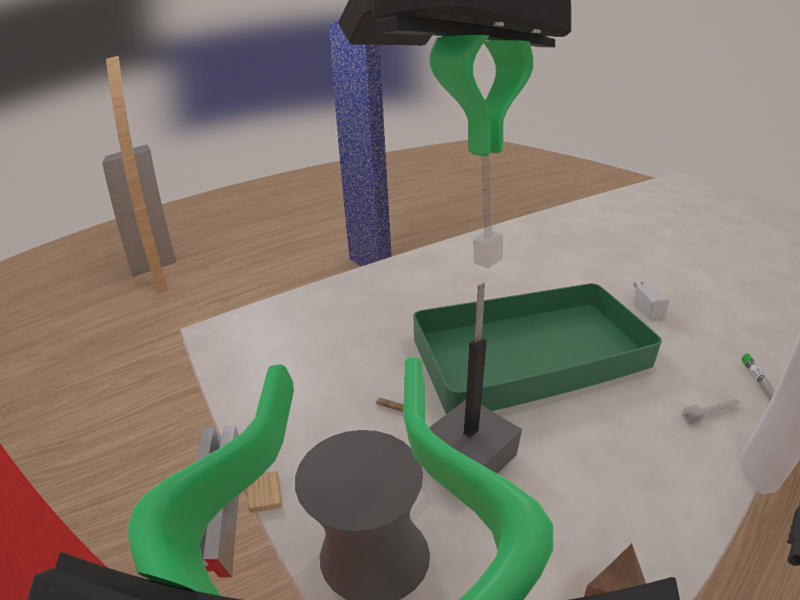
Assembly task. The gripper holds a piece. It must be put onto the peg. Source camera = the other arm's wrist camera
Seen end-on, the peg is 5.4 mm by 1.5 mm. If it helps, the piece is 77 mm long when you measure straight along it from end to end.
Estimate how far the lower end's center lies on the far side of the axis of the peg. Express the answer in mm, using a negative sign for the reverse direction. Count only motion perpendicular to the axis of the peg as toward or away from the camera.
1.0
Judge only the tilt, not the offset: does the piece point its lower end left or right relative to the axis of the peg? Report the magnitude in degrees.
right, 3°
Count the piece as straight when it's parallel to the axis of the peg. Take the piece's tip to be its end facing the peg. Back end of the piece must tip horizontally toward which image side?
Right
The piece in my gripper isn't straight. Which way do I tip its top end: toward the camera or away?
Away from the camera.
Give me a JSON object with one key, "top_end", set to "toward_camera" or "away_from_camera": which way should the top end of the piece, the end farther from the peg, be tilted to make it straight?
{"top_end": "away_from_camera"}
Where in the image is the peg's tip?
(481, 283)
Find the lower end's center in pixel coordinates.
(488, 260)
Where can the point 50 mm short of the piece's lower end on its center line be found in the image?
(486, 180)
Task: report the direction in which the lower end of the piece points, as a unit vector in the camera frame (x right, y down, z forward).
[0.12, 0.82, 0.56]
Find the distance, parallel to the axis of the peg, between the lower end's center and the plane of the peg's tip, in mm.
15.1 mm
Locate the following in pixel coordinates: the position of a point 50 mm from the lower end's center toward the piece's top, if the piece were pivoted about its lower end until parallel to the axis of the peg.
(491, 178)
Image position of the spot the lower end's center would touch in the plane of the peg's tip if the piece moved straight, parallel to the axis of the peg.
(487, 283)
